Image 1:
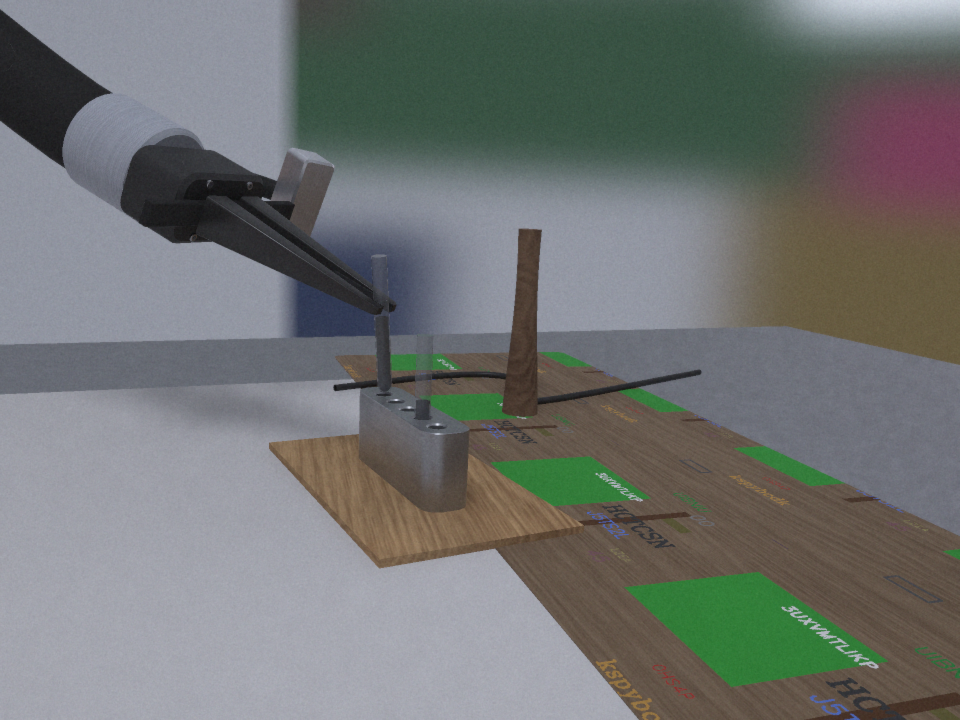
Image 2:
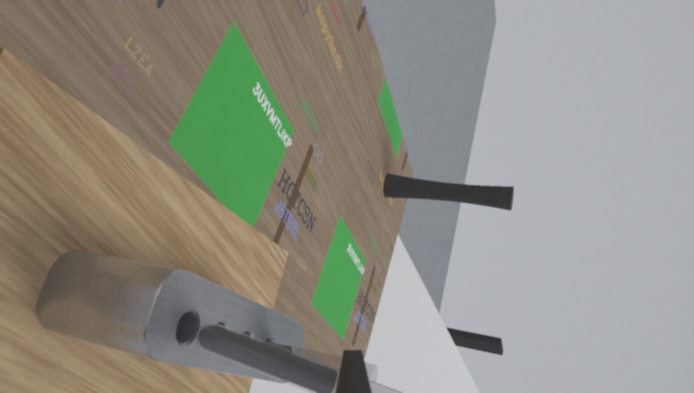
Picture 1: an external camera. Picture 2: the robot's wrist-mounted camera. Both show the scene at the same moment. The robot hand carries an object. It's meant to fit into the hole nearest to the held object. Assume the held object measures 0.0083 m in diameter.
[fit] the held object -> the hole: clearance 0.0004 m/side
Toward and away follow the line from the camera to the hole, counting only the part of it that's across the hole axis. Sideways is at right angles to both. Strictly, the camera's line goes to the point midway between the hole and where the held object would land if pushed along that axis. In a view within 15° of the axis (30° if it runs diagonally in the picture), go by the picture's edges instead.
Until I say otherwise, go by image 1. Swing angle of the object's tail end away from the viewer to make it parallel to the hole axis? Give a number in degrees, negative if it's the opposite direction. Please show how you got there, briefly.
If it were straight, the object would be seen about 77° from end-on
It's seen about 70° from end-on
Its tail end leans 77 - 70 = 7° toward the viewer, so its tip points away from the viewer
Answer: 7
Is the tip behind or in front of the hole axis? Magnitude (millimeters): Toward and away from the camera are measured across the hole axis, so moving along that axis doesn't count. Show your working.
Image 1: tip at (385, 392), hole at (383, 394)
Image 2: tip at (198, 332), hole at (188, 327)
Let g be the gap along the axis, d the offset away from image 1's camera, and s the offset to the right in image 1
s ≈ 0.8 mm
In image 1 it looks 0.9 mm out along the axis: 0.97 g + 0.23 d = 0.9
In image 2 it looks 3.3 mm out along the axis: 0.82 g - 0.53 d + 0.23 s = 3.3
Solving: g = 1.7 mm, d = -3.3 mm
Answer: In front, 3.3 mm
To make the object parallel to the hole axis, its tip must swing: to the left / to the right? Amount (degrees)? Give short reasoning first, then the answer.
Tip at (385, 392)
50 mm back along its center line: (381, 306)
If it were straight, that would be at (387, 304)
The difference has a component of 6.2 px to the left
At about 1.83 px/mm, that's 6.2 / 1.83 = 3.4 mm
Its tail end leans asin(3.4 / 50) = 4° that way, so its tip points to the right
Answer: Left, 4 degrees
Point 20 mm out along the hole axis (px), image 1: (384, 359)
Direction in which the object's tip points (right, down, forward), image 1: [0.01, 0.95, 0.30]
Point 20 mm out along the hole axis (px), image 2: (246, 342)
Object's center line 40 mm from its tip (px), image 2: (319, 378)
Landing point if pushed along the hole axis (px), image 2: (194, 331)
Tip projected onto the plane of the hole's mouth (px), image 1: (385, 395)
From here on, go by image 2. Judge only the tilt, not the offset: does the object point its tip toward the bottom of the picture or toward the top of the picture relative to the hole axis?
Up
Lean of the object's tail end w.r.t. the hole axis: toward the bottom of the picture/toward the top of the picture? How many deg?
Down, 6 degrees
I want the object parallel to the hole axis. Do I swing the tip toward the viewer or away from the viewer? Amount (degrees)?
Away, 4 degrees
